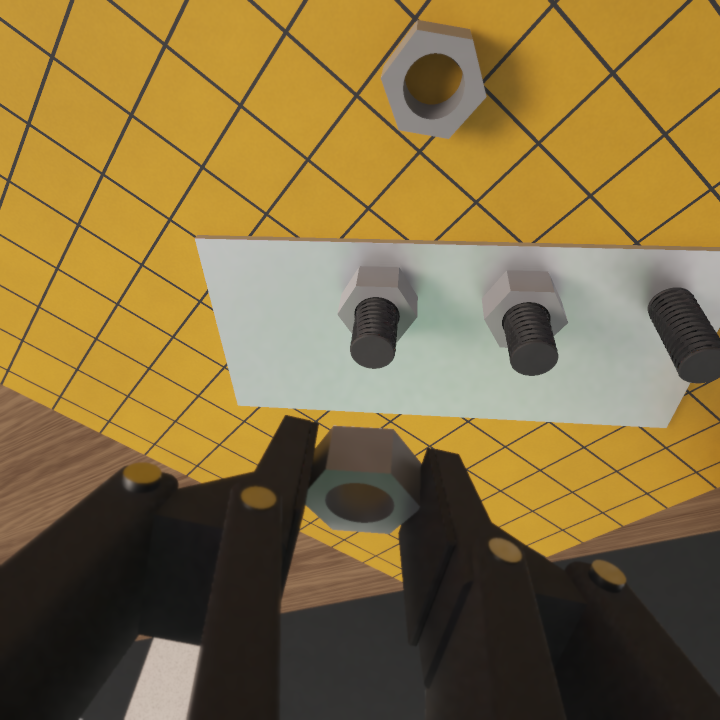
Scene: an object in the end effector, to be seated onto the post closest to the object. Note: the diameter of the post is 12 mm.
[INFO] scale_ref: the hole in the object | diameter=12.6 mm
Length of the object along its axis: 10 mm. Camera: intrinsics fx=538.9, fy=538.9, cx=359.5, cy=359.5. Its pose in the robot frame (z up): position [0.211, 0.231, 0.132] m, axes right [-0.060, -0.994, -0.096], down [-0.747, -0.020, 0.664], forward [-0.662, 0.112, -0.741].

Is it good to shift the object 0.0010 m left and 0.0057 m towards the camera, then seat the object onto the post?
No. That move goes the wrong way. Move the object 0.0010 m left and 0.0057 m away from the camera. Then guide it straight on.
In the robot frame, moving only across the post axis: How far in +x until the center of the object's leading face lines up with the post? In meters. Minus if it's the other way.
-0.0055
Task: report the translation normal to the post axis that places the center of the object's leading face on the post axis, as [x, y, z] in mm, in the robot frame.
[-5.5, 1.7, 0.0]
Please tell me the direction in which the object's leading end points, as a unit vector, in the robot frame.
[0.00, 0.00, -1.00]
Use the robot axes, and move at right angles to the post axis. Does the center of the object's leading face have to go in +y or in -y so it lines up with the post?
+y
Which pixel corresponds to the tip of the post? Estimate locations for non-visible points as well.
(372, 353)
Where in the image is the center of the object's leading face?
(364, 458)
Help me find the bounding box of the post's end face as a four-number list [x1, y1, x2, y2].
[350, 335, 394, 369]
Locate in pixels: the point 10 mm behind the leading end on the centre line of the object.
(359, 502)
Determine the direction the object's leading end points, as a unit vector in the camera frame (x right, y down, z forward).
[0.10, -0.66, 0.74]
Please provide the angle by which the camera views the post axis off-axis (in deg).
41°
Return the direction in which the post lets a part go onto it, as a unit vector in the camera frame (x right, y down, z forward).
[0.10, -0.66, 0.74]
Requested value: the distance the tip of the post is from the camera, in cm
13.7 cm
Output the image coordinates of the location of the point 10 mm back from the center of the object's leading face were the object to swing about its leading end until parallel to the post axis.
(359, 502)
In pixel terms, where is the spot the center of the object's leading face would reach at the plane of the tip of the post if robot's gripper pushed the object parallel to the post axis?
(378, 336)
